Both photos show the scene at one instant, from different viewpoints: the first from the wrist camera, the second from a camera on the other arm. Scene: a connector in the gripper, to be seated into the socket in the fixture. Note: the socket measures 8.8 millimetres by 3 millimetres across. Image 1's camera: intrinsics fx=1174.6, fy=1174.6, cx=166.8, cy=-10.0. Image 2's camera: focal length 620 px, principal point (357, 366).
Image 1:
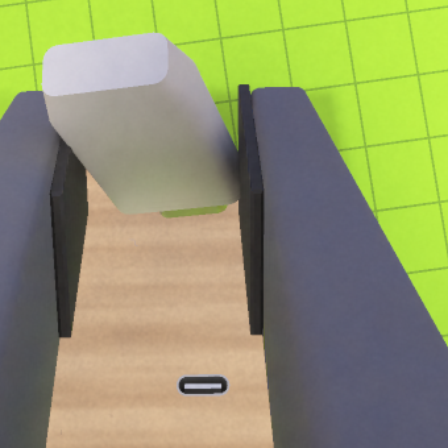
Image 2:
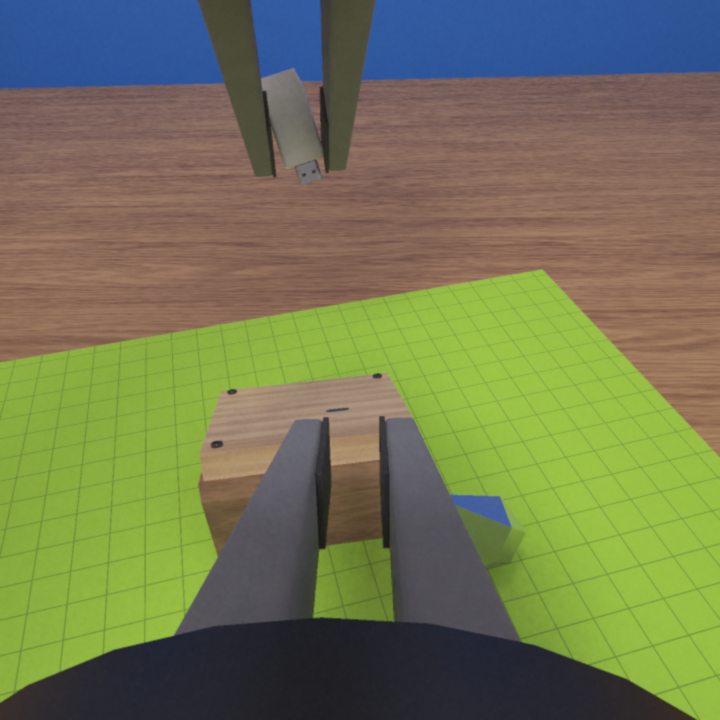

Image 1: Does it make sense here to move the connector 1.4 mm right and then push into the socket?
No. Tilt the connector's back end 13° right, pivoting on its leading end. Then make that move, and slide it straight in.
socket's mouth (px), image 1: (203, 385)
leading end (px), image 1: (193, 206)
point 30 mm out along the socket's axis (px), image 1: (203, 337)
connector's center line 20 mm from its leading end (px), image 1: (150, 137)
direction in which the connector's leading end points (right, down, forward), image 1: [0.24, 0.51, 0.83]
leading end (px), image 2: (311, 182)
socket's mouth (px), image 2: (337, 409)
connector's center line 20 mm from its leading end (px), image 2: (293, 125)
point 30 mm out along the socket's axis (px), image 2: (330, 335)
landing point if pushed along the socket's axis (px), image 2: (334, 410)
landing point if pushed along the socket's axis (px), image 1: (195, 387)
